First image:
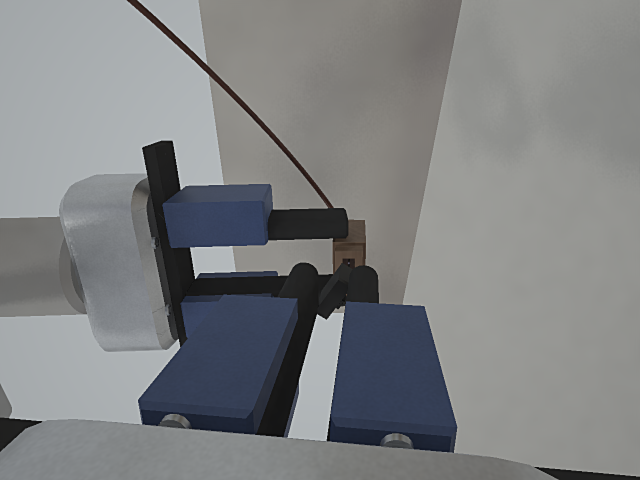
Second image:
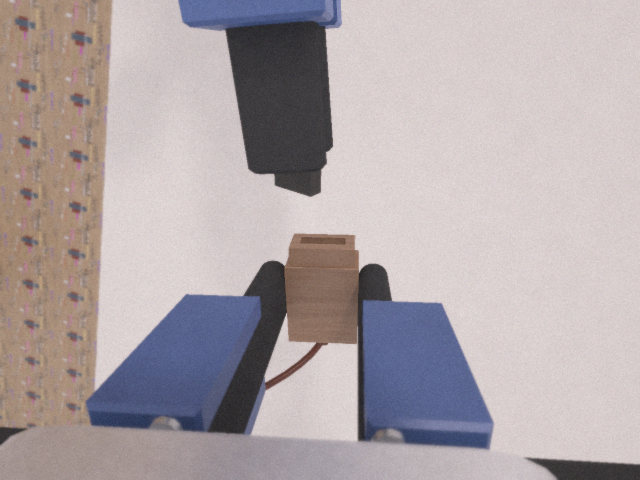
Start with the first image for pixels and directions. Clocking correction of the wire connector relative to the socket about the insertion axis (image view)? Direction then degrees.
CCW 33 deg
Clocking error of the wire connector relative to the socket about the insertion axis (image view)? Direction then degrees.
CW 33 deg
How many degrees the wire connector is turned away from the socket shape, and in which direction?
33° clockwise
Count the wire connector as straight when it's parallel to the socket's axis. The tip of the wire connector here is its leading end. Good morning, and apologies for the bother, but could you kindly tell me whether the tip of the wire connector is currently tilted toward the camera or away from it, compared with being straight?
Toward
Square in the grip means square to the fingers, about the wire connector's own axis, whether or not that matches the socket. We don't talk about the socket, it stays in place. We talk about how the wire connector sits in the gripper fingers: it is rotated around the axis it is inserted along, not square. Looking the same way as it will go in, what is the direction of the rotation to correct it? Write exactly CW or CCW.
CCW
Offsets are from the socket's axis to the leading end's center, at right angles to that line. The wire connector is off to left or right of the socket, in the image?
Left
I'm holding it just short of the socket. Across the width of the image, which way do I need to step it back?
To the right.
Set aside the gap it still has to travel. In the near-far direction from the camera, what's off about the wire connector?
It's too near the camera.
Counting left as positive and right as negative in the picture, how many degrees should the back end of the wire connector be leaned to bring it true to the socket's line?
-3°
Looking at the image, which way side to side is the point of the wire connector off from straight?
Right
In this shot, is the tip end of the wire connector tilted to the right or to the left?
It's tilted to the right.
